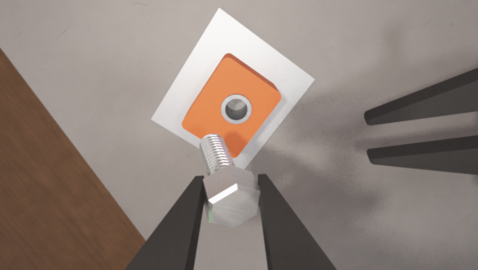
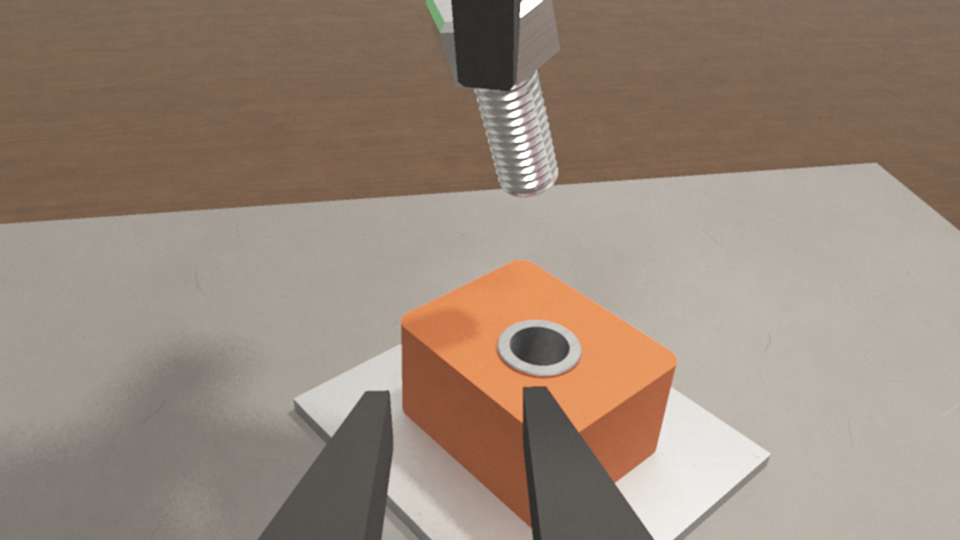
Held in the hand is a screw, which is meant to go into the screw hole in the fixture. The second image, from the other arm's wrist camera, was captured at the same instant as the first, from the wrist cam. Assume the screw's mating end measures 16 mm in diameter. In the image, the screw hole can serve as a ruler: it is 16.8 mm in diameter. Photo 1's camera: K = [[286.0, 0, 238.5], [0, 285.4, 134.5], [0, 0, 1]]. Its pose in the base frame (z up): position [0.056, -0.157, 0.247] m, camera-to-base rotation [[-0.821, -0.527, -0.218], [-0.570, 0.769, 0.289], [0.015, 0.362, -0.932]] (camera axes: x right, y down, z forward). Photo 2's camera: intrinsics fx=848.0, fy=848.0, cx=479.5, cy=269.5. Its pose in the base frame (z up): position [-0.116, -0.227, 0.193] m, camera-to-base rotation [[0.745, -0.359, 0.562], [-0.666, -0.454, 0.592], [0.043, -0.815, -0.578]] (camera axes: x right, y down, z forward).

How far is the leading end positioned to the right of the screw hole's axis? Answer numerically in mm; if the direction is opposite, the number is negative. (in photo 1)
-14.5
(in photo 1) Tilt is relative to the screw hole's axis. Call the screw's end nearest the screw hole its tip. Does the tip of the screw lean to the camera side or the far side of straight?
It leans to the camera side, by 10°.
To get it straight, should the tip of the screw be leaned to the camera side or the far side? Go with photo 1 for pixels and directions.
Lean it 10° to the far side.
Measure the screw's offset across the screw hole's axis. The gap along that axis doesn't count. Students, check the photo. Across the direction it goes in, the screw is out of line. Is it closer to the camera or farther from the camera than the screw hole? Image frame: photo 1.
Farther
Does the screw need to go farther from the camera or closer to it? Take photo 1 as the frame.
Closer to the camera, by 10.8 mm.
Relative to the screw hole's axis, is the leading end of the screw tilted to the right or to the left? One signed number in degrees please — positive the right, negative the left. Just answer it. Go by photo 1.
-16
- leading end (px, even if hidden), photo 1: [211, 143]
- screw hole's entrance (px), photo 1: [236, 109]
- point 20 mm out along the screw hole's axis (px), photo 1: [236, 117]
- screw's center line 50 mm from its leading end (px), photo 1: [232, 201]
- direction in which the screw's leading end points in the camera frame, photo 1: [-0.28, -0.53, 0.80]
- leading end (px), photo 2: [529, 178]
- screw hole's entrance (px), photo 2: [539, 345]
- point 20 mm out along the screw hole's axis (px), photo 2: [545, 287]
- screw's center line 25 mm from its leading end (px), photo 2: [511, 102]
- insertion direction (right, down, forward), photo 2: [-0.04, 0.82, 0.58]
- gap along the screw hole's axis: 42.9 mm
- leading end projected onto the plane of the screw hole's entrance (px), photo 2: [517, 306]
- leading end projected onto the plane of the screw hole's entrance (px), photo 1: [215, 121]
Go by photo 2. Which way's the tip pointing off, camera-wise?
Away from the camera.
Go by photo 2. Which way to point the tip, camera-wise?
Toward the camera.
